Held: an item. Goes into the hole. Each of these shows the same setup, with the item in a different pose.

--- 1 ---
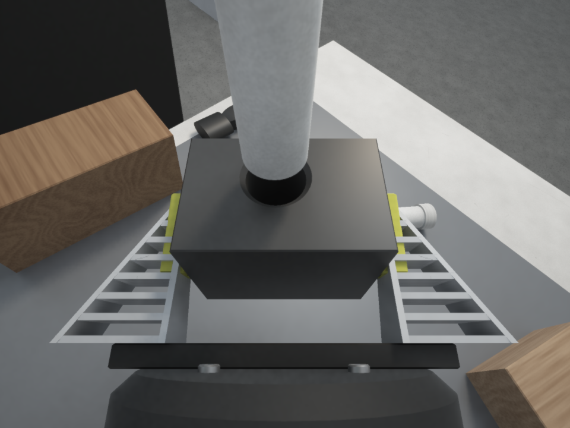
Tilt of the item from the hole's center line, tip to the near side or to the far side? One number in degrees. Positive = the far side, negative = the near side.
0
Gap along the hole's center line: 8.7 mm

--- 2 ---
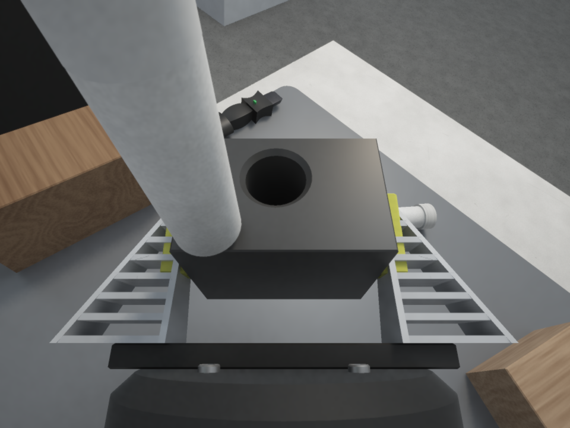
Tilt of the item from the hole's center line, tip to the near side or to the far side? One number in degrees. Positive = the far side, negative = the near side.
-1
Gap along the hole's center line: 1.3 mm

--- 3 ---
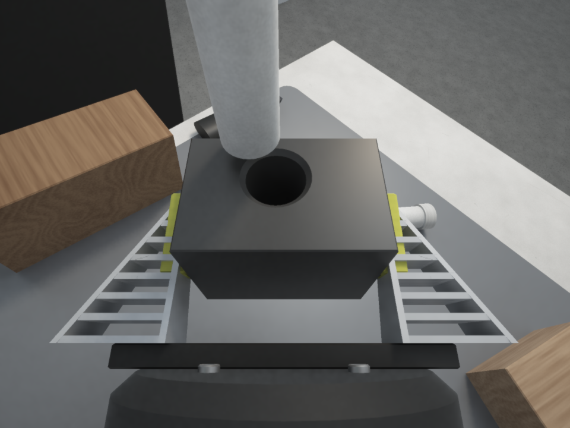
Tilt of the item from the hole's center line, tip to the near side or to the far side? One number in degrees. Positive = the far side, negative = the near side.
0
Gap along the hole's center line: 4.4 mm

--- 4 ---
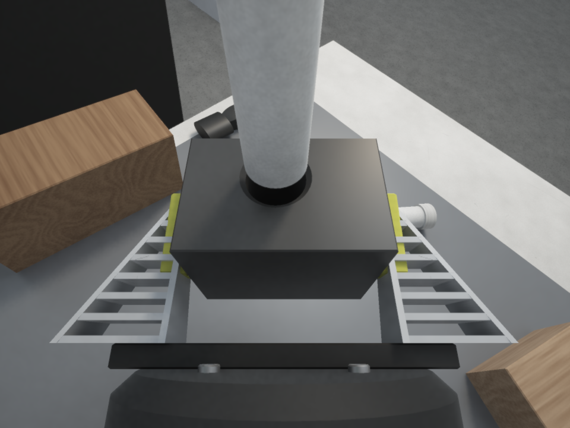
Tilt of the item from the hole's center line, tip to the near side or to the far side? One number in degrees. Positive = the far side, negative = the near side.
0
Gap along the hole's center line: 4.9 mm

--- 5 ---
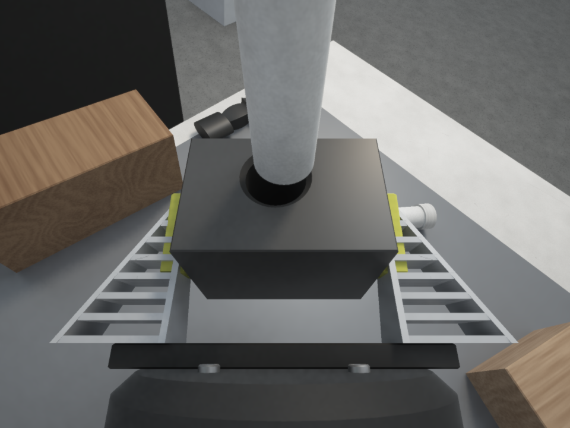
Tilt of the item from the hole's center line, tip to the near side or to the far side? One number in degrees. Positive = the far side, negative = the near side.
0
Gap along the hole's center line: 2.2 mm

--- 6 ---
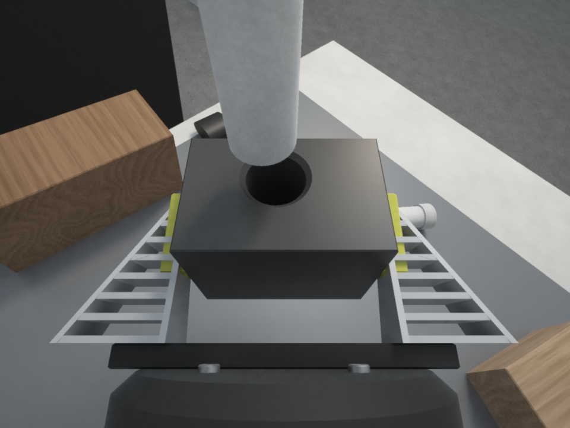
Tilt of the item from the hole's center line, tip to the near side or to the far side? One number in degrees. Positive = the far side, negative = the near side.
0
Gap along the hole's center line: 12.4 mm
